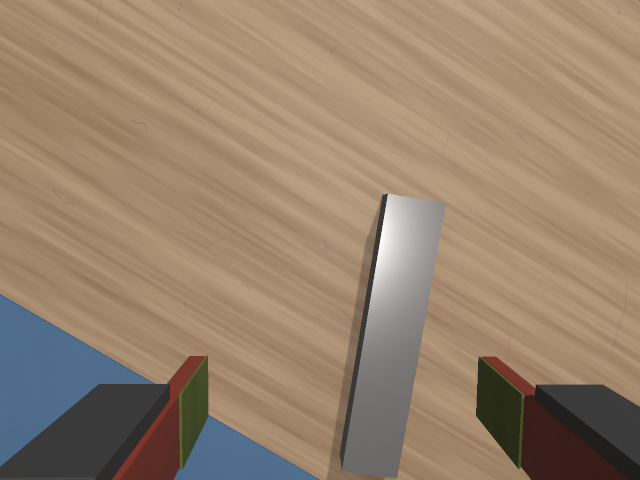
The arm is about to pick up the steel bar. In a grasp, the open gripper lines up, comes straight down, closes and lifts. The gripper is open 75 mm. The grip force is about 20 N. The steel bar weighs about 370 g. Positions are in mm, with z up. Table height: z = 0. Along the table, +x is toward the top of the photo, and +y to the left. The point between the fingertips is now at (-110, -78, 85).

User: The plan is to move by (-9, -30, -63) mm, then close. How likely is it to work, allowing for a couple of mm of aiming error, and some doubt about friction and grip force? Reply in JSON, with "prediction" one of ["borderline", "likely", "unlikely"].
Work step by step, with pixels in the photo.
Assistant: Open fingertips: (314, 343) and (485, 344)
Their height above the table: 22 mm
Way in: clear.
Between the pads: nothing. They close 8 mm short of it.
Answer: {"prediction": "unlikely"}

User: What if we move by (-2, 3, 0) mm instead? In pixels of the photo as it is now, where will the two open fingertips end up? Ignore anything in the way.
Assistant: (197, 394) and (465, 394)

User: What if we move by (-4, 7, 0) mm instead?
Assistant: (184, 401) and (452, 401)

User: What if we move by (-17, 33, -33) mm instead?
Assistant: (138, 392) and (348, 392)

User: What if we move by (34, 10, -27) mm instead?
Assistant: (195, 254) and (418, 256)

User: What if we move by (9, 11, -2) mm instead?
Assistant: (168, 353) and (435, 354)

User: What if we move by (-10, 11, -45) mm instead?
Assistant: (208, 361) and (402, 362)
